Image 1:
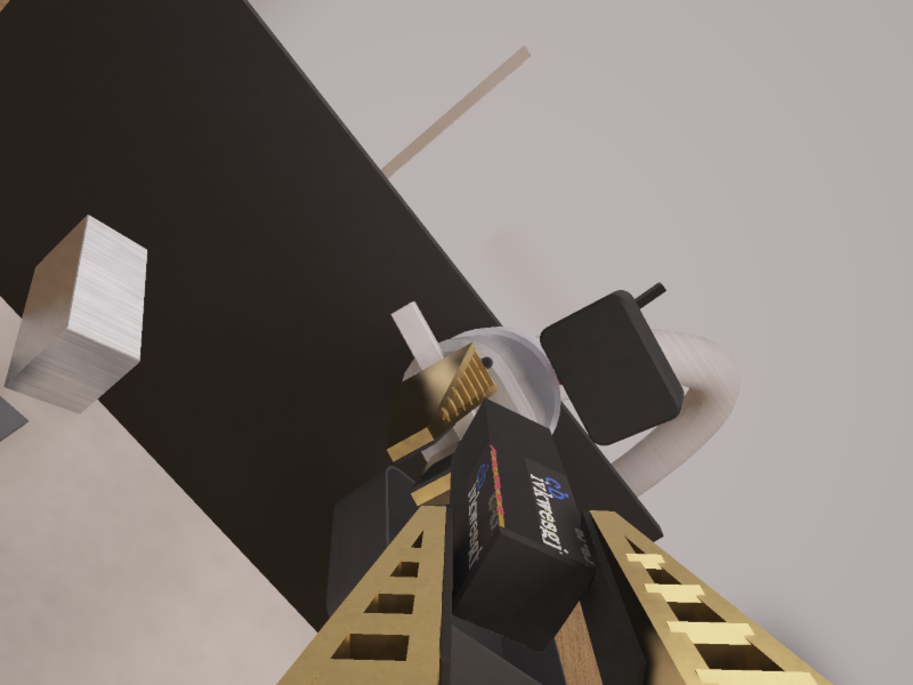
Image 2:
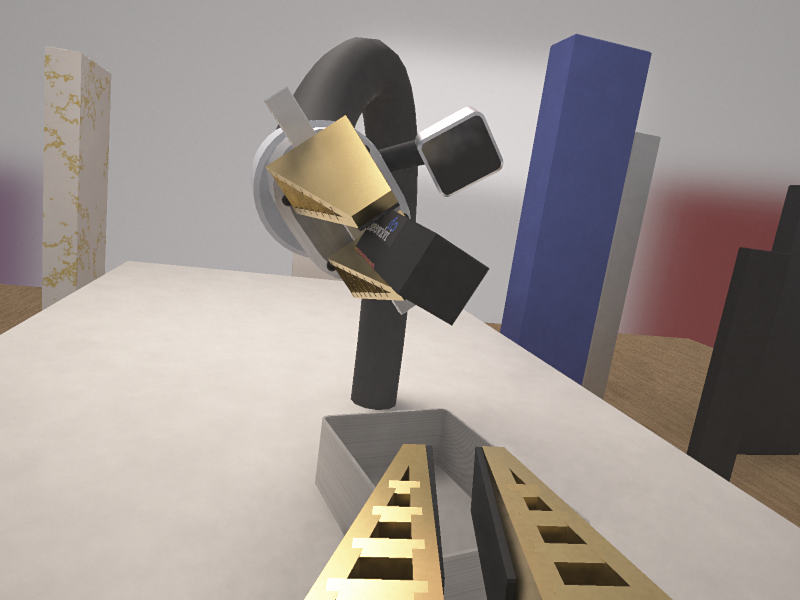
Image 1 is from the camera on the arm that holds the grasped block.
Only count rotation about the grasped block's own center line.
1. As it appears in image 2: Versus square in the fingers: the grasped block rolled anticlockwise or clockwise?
Anticlockwise
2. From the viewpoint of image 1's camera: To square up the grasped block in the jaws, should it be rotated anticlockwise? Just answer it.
Yes
